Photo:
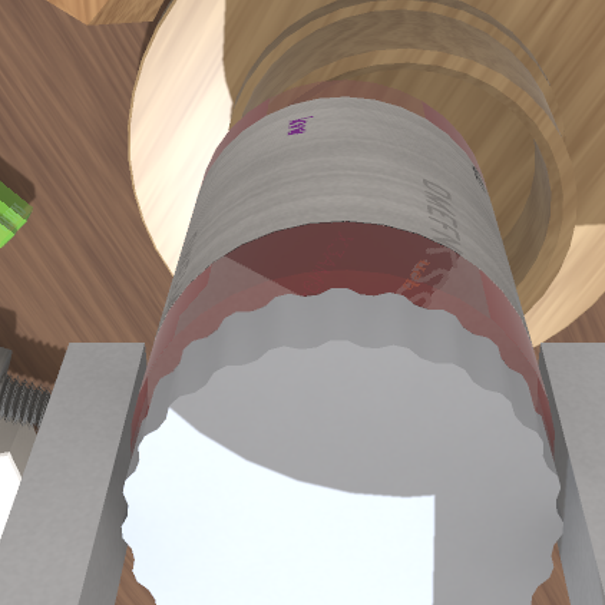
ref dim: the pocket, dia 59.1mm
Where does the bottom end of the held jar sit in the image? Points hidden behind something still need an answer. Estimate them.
[343, 214]
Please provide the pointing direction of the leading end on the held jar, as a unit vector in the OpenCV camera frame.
[0.00, -0.43, 0.90]
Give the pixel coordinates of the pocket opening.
[400, 217]
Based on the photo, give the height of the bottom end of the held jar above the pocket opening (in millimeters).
3.3
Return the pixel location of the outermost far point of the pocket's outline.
[404, 343]
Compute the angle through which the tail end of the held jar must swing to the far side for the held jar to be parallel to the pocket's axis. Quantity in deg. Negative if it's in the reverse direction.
3
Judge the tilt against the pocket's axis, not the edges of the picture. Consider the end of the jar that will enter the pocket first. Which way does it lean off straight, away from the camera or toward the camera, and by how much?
Away from the camera, 3°
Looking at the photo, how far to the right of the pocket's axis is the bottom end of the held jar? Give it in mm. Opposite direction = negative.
-10.9
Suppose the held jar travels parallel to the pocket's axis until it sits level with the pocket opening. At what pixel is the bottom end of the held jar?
[343, 207]
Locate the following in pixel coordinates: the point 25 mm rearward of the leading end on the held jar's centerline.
[343, 275]
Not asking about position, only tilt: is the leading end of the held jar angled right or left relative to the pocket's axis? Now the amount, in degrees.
0°
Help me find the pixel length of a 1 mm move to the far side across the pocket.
4.6
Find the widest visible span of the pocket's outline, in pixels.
304
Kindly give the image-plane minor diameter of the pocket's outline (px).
268
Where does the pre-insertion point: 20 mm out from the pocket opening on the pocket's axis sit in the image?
[405, 268]
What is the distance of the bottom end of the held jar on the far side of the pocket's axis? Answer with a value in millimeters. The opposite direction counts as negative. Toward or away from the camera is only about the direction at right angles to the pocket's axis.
-2.9
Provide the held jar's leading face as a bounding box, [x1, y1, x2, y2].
[211, 88, 476, 329]
